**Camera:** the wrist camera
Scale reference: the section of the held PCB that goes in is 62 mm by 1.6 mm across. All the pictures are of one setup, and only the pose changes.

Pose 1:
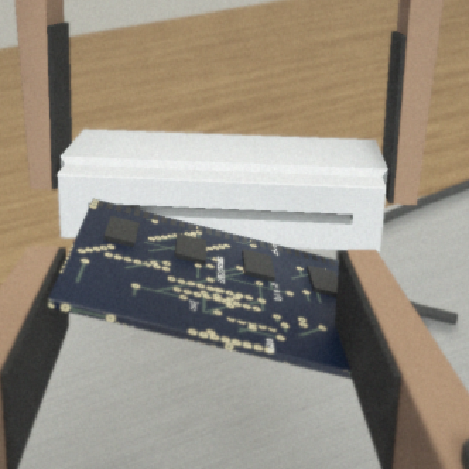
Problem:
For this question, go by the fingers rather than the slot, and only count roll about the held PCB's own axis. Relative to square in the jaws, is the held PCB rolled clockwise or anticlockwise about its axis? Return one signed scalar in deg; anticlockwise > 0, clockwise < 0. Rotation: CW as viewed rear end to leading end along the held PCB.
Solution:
-14
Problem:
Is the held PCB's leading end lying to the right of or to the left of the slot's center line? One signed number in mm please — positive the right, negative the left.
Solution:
3.4
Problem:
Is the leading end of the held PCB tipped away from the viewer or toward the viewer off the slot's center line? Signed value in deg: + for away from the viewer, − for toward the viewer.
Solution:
3

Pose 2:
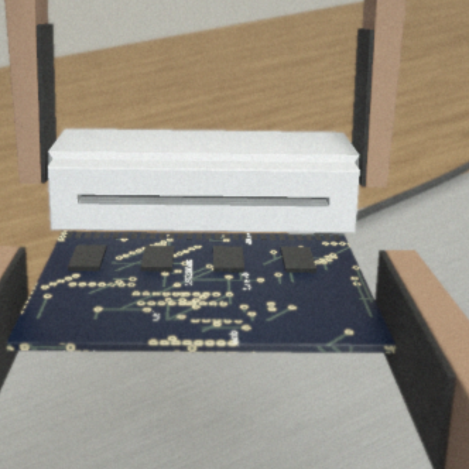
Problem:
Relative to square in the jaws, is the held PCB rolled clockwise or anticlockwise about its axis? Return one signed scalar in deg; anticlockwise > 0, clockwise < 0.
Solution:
0
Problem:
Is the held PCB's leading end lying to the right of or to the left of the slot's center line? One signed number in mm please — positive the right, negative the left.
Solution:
0.0
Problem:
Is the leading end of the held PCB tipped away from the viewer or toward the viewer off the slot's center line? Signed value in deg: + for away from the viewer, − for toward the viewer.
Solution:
0

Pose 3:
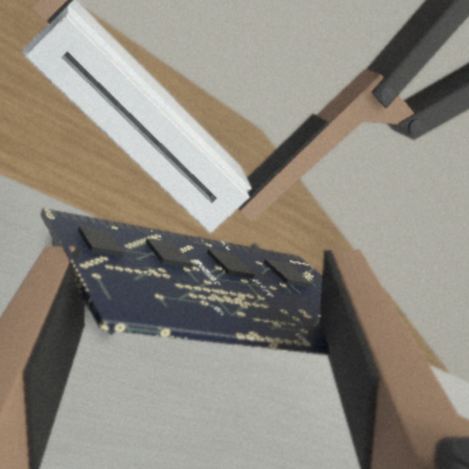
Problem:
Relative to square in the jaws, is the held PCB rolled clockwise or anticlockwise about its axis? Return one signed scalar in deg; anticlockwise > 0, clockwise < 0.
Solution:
-19
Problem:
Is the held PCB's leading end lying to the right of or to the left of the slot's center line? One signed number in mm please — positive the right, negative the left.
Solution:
6.0
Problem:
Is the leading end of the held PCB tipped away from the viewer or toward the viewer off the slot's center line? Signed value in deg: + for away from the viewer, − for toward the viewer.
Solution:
-3

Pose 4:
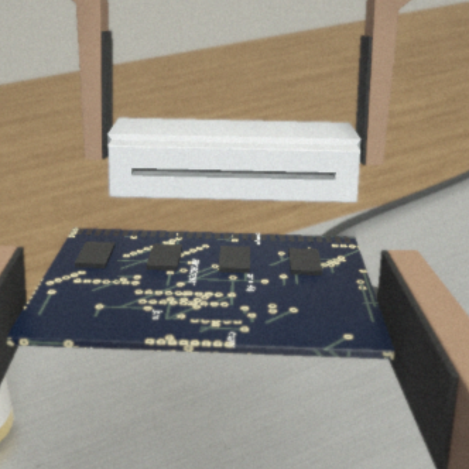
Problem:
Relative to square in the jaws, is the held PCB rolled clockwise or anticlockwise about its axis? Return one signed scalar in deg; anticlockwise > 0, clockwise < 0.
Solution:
0
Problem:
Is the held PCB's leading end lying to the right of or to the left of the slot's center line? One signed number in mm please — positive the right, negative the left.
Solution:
-4.6
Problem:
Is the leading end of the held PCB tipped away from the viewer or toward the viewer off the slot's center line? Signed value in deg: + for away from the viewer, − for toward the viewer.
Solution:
-1

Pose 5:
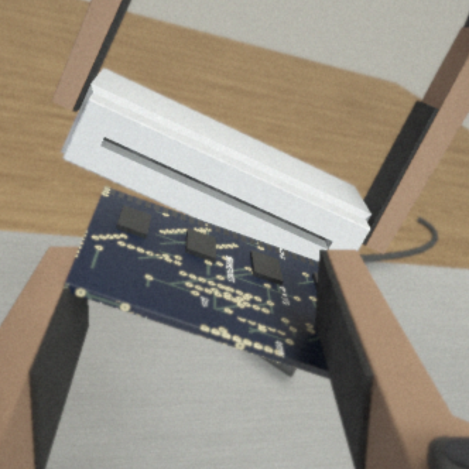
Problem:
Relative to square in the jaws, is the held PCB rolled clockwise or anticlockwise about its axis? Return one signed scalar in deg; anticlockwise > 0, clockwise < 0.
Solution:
-20
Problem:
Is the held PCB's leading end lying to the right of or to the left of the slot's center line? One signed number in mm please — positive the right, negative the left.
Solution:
3.5
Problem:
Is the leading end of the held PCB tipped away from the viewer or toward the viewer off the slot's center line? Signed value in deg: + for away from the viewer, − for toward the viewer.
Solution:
0

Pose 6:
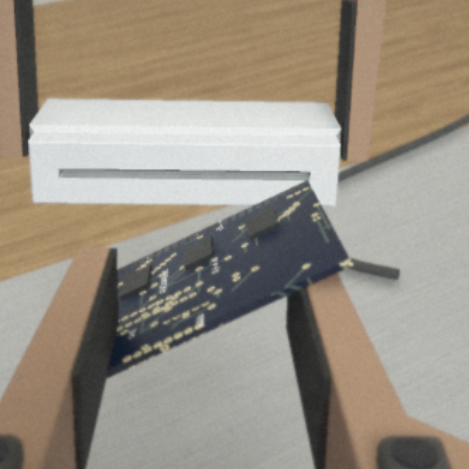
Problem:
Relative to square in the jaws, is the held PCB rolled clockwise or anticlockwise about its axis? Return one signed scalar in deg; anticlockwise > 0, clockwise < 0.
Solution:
27
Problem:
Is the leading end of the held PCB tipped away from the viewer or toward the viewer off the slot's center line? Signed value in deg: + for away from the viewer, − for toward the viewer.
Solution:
7

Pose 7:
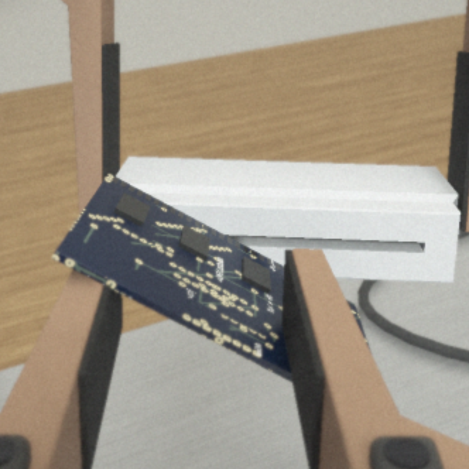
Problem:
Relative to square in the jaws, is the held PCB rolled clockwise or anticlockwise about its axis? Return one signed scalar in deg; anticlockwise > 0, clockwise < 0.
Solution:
-28
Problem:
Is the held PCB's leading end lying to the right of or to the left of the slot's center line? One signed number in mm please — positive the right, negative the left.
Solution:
-11.0
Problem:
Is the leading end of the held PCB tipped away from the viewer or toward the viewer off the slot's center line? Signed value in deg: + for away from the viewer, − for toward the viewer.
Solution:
1

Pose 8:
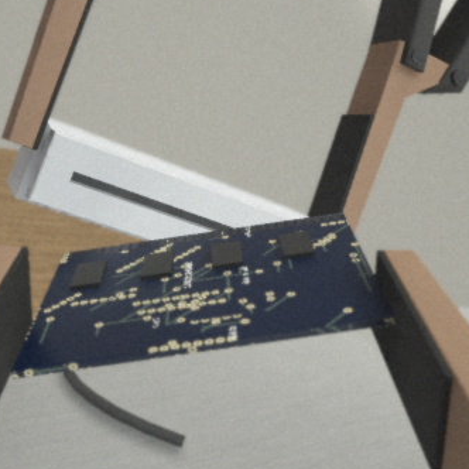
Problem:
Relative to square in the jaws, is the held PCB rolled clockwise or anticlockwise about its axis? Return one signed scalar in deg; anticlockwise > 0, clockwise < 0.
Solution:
10
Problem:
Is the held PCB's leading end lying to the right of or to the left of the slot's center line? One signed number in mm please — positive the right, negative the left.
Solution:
-3.1
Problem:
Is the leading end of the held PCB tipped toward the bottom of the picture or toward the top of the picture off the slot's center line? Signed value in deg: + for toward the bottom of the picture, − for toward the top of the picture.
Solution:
-8
